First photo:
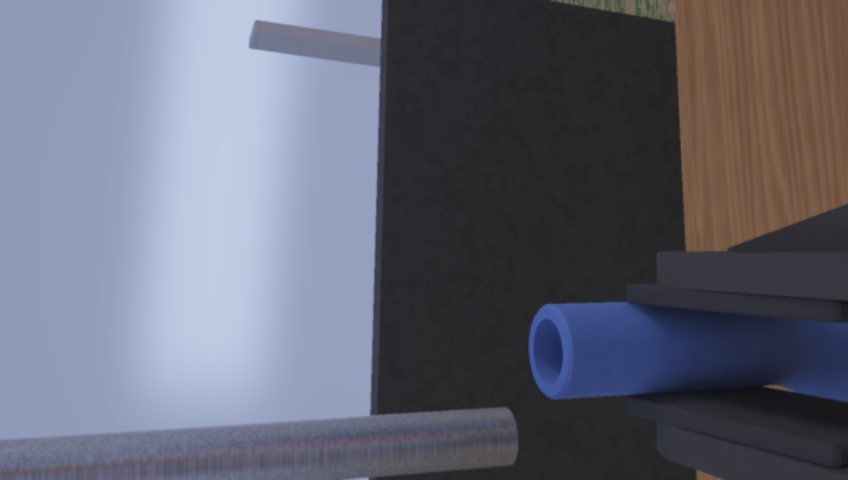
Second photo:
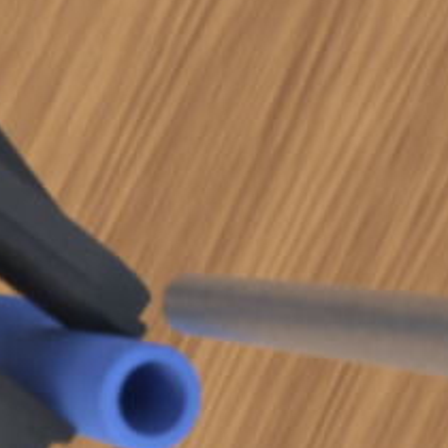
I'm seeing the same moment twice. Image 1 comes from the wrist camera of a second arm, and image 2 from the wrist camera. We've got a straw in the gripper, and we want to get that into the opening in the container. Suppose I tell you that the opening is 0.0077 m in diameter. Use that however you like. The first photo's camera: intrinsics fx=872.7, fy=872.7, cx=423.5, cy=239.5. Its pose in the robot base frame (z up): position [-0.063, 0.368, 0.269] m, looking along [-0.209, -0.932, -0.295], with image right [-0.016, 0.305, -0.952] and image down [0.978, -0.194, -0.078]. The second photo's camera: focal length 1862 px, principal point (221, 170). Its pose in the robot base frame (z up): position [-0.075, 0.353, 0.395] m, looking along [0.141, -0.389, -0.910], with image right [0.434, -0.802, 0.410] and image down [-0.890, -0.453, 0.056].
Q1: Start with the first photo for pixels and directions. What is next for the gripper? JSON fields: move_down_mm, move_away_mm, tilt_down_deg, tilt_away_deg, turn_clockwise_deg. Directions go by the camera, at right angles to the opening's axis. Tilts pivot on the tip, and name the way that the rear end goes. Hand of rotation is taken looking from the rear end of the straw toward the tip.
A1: {"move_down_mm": -9.0, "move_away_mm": 4.0, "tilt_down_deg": 0, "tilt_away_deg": -1, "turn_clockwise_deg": 0}
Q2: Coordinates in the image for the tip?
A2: (506, 436)
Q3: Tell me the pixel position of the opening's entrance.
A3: (547, 351)
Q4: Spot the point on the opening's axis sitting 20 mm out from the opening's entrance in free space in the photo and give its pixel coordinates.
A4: (381, 358)
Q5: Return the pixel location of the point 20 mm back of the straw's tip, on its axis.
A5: (322, 449)
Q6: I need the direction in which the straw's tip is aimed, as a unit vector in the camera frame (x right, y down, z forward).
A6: [0.96, 0.00, 0.29]
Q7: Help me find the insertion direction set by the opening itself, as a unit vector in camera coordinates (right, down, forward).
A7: [0.95, 0.00, 0.31]
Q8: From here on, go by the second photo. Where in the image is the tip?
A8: (190, 303)
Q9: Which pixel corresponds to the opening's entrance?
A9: (152, 398)
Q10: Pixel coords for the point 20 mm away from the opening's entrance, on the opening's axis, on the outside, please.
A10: (243, 419)
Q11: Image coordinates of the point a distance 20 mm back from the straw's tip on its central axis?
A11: (291, 316)
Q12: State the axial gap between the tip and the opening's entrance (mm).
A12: 8
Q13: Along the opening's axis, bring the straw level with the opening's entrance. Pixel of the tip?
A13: (157, 300)
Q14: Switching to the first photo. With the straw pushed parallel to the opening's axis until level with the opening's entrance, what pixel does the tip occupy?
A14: (570, 431)
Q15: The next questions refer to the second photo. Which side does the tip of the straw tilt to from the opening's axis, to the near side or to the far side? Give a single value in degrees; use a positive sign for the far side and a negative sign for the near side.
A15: -1.1
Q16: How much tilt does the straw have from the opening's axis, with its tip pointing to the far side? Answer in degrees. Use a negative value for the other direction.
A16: -1.1
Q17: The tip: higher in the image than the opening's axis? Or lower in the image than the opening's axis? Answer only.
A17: higher
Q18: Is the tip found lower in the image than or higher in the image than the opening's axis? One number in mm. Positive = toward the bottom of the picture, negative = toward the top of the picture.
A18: -10
